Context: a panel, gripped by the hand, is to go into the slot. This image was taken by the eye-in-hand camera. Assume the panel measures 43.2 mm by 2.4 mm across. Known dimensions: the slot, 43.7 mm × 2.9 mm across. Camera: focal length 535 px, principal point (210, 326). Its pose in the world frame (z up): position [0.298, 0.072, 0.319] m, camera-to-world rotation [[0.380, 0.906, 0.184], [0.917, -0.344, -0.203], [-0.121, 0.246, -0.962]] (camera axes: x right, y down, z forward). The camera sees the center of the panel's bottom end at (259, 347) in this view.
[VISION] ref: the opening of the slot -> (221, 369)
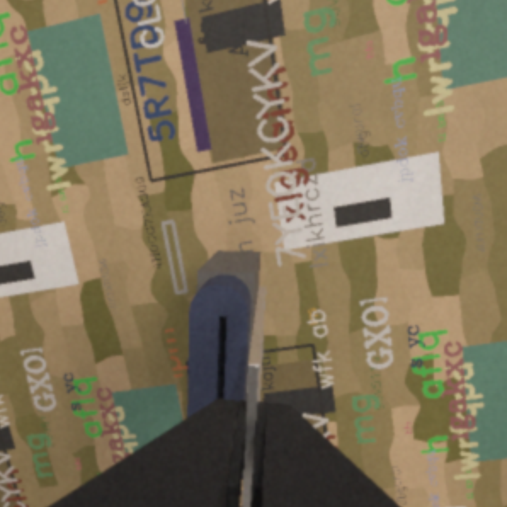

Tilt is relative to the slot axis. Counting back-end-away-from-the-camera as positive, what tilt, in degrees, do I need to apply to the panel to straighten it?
-5 degrees

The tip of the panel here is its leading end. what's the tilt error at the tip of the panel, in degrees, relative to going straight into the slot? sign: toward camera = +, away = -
+5°

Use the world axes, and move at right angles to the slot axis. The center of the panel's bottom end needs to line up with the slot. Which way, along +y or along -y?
-y

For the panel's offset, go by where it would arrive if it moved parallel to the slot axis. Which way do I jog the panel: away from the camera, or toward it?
away

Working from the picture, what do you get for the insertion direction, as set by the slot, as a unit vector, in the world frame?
[0.00, 0.00, -1.00]

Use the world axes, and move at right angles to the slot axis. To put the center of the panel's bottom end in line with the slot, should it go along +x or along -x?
+x

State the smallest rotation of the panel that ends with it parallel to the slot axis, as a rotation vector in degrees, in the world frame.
[-2, -5, 0]

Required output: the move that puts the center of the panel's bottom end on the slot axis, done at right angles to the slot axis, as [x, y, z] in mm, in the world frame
[11.0, -22.0, 0.0]
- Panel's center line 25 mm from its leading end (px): (256, 378)
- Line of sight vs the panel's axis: 22°
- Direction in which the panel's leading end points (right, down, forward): [0.12, -0.34, 0.93]
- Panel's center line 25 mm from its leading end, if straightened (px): (256, 371)
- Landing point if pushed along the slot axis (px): (261, 326)
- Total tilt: 6°
